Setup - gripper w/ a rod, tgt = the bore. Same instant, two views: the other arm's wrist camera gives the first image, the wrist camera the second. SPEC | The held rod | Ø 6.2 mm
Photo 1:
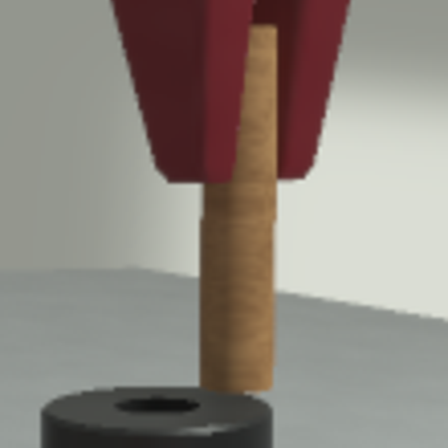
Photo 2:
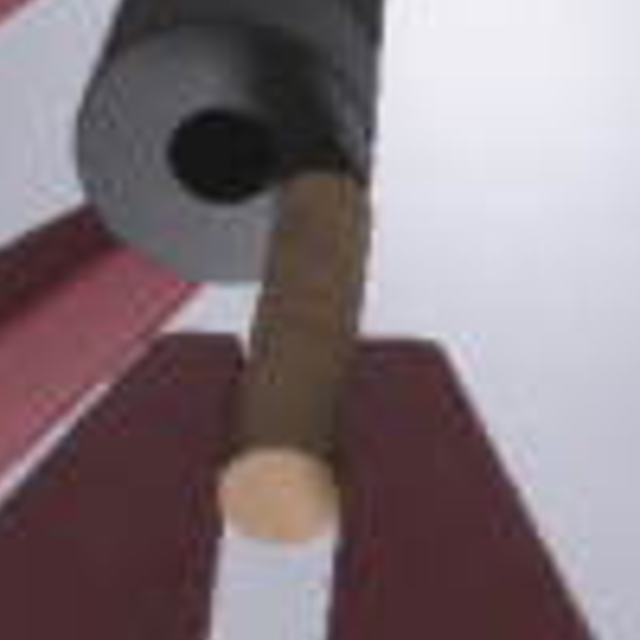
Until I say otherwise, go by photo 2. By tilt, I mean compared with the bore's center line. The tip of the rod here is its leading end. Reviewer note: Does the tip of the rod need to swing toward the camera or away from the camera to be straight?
The tip needs to swing 2° away from the camera.
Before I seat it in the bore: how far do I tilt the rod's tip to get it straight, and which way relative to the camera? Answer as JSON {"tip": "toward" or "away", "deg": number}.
{"tip": "away", "deg": 2}
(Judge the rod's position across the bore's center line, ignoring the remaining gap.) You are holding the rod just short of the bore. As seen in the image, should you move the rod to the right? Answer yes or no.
No
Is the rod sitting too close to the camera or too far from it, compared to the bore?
Too far
